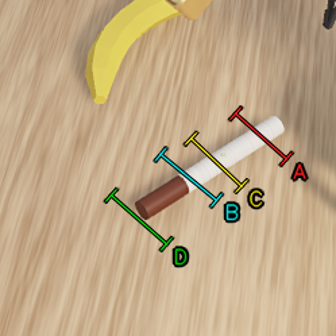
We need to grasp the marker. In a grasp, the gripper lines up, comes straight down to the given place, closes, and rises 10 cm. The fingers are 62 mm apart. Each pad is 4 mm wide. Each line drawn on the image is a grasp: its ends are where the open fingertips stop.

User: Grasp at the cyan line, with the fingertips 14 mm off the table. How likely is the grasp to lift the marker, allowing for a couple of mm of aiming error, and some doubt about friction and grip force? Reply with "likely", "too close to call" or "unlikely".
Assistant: unlikely
